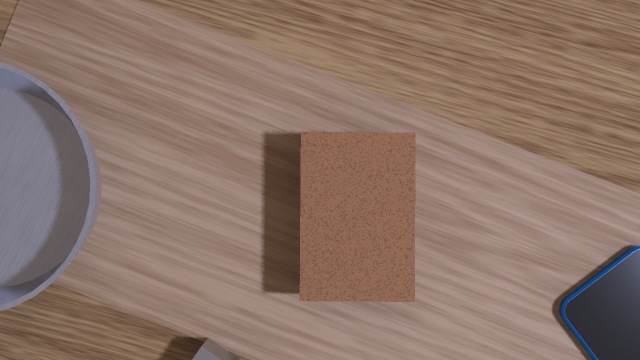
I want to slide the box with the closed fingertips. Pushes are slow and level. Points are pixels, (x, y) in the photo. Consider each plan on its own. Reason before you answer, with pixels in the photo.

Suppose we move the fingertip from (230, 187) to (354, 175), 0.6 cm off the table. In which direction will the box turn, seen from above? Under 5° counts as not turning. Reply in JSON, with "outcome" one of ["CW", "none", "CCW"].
Center of mass: (356, 215)
Looking along the push, its line passes 2.7 cm left of the center of mass.
Pushing on the left turns it clockwise.
Answer: {"outcome": "CW"}

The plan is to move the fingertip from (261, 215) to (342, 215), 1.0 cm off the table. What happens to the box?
Center of mass: (356, 215)
The line of the push goes through the center of mass.
That leaves almost no lever to turn it.
Answer: It slides along with almost no turn.

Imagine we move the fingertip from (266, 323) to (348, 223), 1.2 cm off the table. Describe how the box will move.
Center of mass: (356, 215)
The line of the push goes through the center of mass.
The fingertip meets that side 51° from head-on, so it slides along it, and the force ends up right of the center of mass.
That turns it counterclockwise.
Answer: It slides, and turns counterclockwise by about 15° (seen from above).

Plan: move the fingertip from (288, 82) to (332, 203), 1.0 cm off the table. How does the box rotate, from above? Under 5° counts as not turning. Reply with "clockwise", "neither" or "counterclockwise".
Center of mass: (356, 215)
Looking along the push, its line passes 1.2 cm right of the center of mass.
Pushing on the right turns it counterclockwise.
Answer: counterclockwise

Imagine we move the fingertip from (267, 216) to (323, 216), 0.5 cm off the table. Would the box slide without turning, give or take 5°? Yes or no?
Center of mass: (356, 215)
Looking along the push, its line passes 0.1 cm right of the center of mass.
That leaves almost no lever to turn it.
Answer: Yes

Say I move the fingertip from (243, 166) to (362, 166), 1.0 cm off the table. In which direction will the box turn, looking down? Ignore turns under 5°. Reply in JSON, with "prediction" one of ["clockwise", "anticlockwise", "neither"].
Center of mass: (356, 215)
Looking along the push, its line passes 3.3 cm left of the center of mass.
Pushing on the left turns it clockwise.
Answer: {"prediction": "clockwise"}

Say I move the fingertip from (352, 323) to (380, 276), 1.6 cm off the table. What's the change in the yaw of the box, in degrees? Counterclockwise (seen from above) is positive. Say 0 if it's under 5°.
Center of mass: (356, 215)
Looking along the push, its line passes 3.4 cm right of the center of mass.
Pushing on the right turns it counterclockwise.
Answer: 11

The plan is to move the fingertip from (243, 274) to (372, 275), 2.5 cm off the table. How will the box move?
Center of mass: (356, 215)
Looking along the push, its line passes 3.8 cm right of the center of mass.
Pushing on the right turns it counterclockwise.
Answer: It slides, and turns counterclockwise by about 40° (seen from above).
